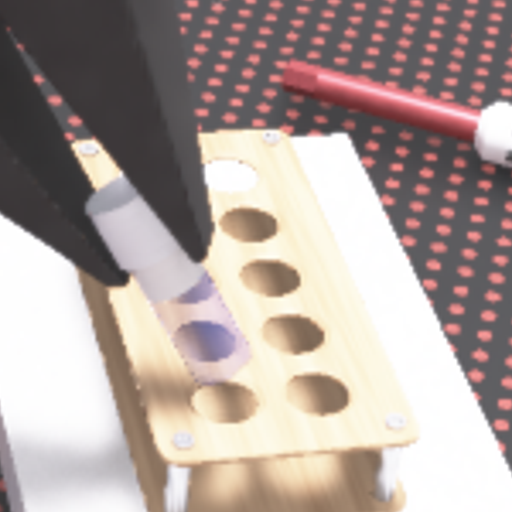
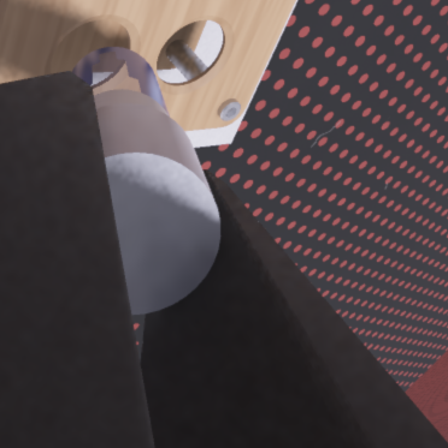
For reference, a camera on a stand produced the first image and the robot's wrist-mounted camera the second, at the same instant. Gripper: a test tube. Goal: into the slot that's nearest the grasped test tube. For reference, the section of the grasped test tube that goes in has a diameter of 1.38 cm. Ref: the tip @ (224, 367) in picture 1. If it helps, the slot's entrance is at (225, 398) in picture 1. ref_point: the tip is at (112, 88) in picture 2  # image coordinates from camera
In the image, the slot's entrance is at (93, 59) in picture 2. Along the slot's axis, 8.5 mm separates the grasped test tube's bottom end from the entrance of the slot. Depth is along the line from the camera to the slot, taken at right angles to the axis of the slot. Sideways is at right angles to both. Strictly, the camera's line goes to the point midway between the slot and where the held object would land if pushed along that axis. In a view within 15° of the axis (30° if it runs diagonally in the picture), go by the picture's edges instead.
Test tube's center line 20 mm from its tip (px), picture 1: (181, 293)
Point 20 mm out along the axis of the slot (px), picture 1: (234, 326)
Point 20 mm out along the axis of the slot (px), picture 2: (152, 138)
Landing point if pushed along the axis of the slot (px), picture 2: (89, 56)
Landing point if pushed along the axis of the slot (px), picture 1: (220, 397)

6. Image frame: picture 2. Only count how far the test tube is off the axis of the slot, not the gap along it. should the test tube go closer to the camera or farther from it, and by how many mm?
farther from the camera, 1.1 mm

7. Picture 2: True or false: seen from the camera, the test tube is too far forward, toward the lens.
True

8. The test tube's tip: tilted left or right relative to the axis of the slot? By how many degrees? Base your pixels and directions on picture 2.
Right, 8°

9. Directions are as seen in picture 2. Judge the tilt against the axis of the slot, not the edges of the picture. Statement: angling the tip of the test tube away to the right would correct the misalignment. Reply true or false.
false

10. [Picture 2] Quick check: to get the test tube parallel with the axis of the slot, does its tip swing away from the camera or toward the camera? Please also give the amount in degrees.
Toward, 33°

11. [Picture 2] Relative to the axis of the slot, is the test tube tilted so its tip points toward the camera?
No
